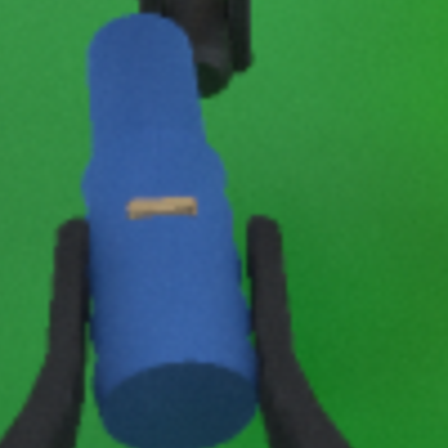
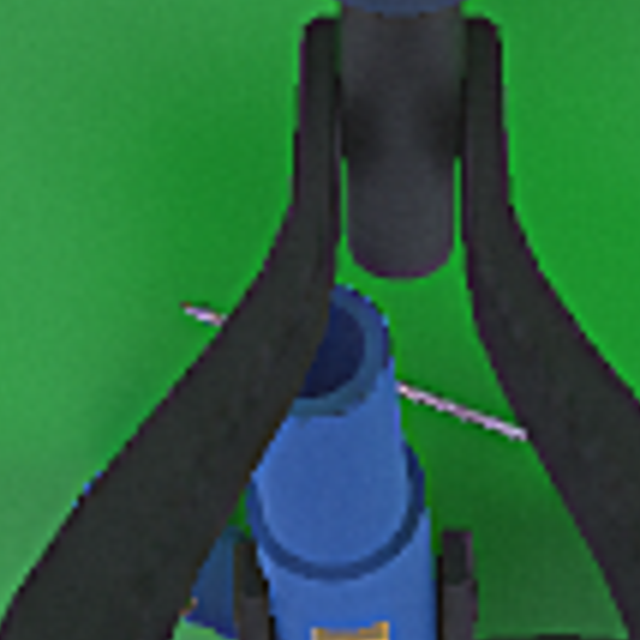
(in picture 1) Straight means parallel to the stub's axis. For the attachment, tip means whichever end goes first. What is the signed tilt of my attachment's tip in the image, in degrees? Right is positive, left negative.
-3.8°
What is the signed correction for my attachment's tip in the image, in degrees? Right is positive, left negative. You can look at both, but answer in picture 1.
3.8°
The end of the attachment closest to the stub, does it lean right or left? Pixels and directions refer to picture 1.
It leans left.
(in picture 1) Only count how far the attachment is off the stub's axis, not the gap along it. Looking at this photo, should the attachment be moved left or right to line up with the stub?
It should be moved right.
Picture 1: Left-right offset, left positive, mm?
7.2 mm
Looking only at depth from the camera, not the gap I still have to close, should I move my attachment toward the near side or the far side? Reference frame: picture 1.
Toward the far side.
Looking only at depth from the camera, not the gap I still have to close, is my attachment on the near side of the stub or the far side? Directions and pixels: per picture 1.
It's on the near side.
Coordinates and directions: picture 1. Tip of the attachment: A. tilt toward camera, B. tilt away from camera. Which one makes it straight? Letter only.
B
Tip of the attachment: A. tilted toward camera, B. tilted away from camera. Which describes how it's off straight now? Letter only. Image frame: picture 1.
A
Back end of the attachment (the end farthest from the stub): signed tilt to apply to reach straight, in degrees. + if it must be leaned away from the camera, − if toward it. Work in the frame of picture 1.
-2.2°
